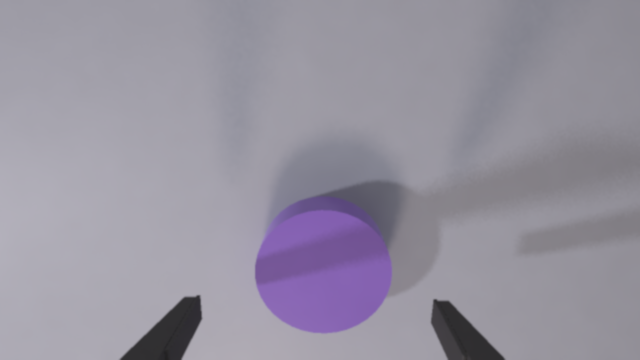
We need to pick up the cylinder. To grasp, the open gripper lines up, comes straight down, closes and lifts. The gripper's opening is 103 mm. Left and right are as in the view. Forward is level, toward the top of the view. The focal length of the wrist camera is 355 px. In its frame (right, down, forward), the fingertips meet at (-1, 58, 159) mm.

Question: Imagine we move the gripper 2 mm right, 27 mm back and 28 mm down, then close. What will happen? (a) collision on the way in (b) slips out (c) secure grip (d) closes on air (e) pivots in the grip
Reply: b

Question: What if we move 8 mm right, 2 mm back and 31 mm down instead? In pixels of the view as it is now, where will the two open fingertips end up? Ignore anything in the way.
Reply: (235, 275) and (429, 278)

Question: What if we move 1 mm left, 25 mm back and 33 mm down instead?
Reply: (223, 310) and (409, 313)
